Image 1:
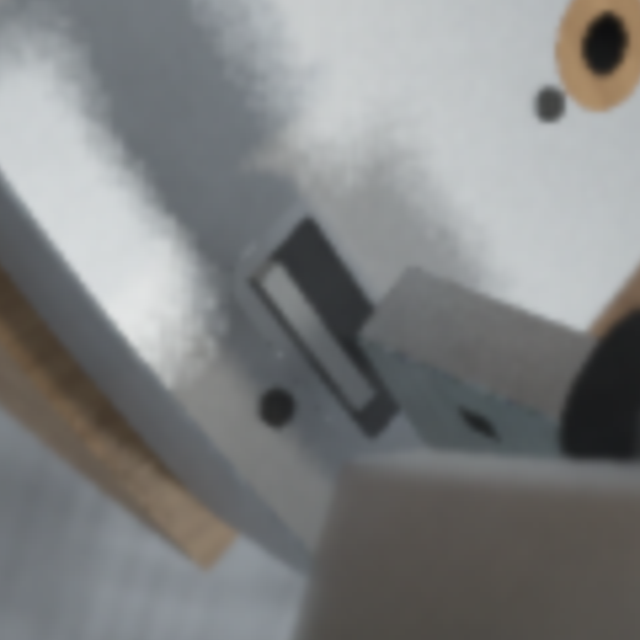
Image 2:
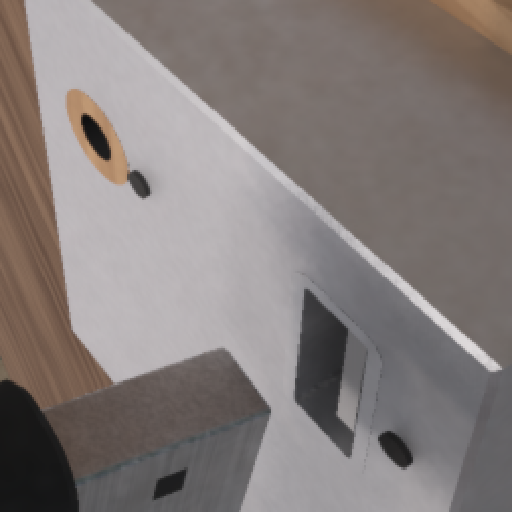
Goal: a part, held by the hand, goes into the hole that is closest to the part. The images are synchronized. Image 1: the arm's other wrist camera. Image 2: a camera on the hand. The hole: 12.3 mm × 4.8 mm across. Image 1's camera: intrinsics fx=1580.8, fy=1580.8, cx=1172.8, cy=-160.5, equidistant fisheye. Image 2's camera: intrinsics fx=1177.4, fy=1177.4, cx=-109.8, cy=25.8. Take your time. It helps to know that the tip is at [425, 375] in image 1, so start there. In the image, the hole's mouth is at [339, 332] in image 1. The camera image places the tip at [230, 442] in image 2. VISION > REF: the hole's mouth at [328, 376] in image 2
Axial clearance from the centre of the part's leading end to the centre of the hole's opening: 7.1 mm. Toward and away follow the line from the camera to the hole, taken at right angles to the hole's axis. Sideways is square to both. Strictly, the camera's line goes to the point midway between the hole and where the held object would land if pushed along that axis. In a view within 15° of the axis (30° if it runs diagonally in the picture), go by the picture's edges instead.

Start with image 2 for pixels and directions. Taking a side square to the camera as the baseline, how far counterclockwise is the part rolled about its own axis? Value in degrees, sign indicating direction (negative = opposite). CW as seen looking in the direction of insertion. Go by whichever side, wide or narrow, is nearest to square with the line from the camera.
27
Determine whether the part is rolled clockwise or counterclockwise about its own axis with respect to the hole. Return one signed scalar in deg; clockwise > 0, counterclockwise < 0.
-1
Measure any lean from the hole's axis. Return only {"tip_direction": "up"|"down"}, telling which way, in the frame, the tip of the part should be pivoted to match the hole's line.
{"tip_direction": "up"}
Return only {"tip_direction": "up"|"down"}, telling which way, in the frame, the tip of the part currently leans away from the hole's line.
{"tip_direction": "down"}
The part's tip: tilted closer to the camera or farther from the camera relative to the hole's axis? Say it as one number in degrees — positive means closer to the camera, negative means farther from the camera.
-9
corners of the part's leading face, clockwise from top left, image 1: [407, 260], [491, 410], [445, 480], [351, 335]
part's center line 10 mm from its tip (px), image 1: [602, 448]
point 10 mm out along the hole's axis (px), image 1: [466, 391]
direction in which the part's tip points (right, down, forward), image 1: [-0.96, -0.17, 0.23]
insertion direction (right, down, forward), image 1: [-0.90, -0.06, 0.43]
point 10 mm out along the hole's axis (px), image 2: [186, 467]
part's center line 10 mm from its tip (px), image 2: [70, 502]
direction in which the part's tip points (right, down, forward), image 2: [0.93, -0.22, 0.29]
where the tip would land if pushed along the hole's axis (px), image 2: [330, 377]
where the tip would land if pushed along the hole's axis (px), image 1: [338, 334]
